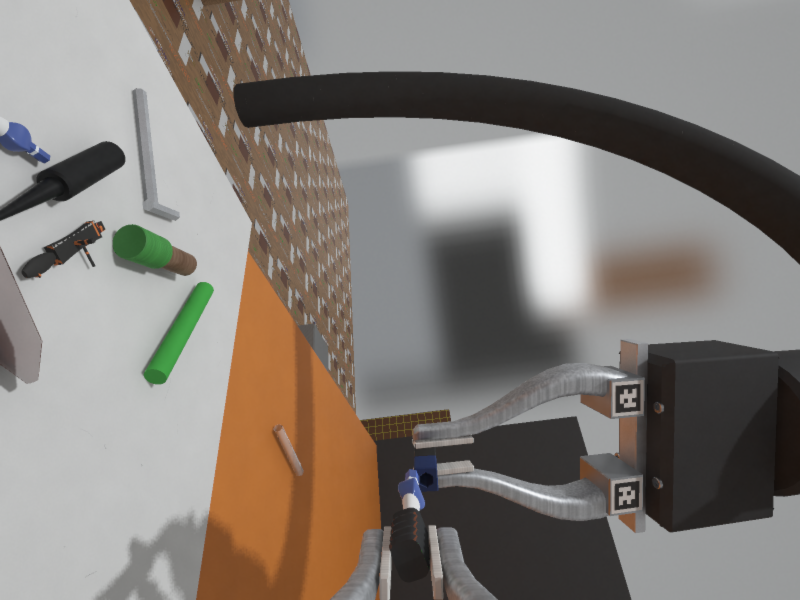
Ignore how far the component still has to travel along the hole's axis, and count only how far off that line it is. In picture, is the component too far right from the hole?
No
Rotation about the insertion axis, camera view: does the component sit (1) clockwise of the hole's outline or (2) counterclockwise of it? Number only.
2
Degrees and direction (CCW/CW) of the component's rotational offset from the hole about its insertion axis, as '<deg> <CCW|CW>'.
17.1 CCW
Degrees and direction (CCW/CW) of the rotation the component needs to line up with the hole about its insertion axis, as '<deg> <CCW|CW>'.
17.1 CW
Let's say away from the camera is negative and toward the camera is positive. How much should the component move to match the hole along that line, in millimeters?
-2 mm
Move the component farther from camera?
Yes
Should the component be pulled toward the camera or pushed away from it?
pushed
